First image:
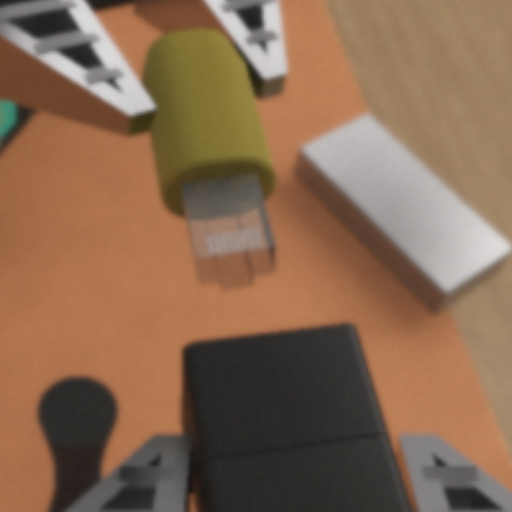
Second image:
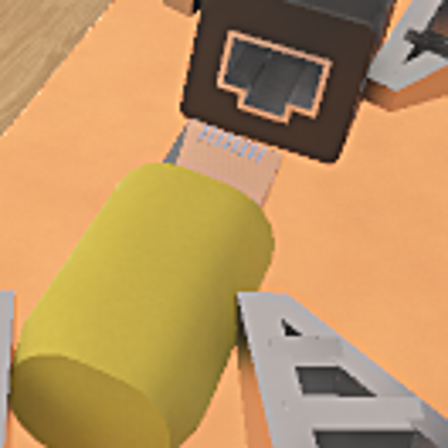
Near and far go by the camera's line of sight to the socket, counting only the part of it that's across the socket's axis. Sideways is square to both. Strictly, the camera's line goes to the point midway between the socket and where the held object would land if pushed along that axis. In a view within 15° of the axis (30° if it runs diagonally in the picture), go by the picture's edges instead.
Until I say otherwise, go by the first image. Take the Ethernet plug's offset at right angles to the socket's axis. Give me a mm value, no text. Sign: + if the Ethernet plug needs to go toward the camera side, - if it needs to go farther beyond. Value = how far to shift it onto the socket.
1.6

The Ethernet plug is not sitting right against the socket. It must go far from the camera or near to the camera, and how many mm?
Near to the camera, by 1.6 mm.

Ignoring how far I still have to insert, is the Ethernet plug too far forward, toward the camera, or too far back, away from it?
It's too far back.
